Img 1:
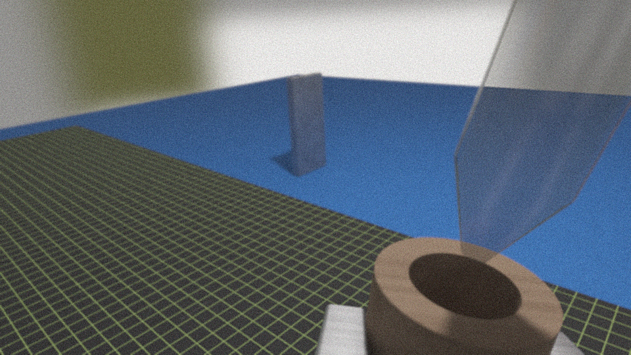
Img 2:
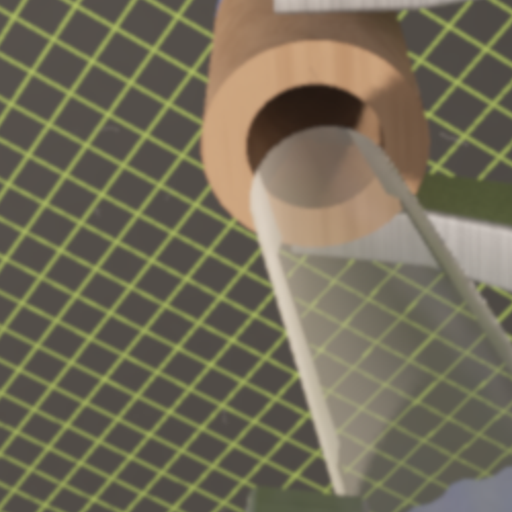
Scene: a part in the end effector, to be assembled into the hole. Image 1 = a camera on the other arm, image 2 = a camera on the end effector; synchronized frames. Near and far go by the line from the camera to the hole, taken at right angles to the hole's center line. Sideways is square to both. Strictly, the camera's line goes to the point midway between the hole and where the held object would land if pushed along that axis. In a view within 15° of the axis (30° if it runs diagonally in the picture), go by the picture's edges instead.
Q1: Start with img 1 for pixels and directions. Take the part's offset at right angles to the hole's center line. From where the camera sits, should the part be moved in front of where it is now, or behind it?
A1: in front
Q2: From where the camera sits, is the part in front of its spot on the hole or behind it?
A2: behind
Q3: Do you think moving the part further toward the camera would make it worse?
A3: No
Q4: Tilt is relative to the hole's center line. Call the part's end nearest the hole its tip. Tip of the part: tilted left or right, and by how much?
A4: Left by 8°
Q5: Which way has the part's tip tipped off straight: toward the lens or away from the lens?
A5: Away from the lens, by 5°.
